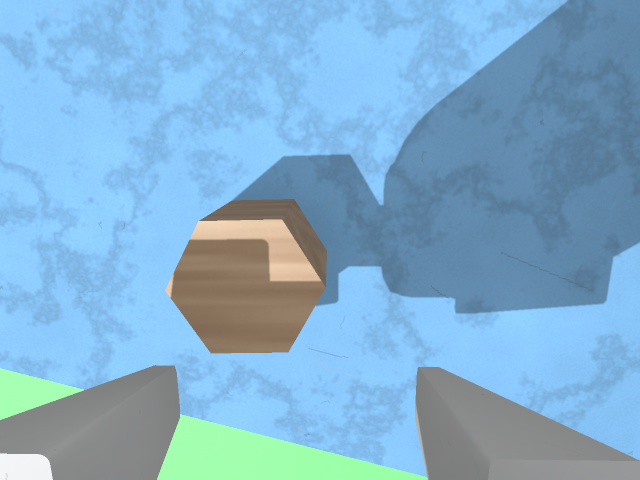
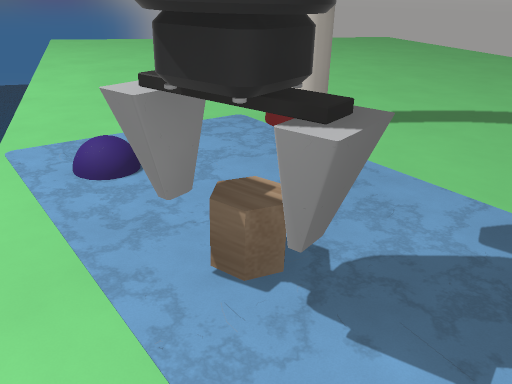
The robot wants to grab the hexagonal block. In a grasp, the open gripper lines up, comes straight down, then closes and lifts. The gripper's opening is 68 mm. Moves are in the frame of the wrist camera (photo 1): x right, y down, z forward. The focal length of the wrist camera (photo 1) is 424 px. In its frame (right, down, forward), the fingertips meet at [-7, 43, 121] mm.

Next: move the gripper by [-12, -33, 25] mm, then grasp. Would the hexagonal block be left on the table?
No

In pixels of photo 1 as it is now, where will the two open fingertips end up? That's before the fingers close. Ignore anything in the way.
[166, 271] and [363, 271]
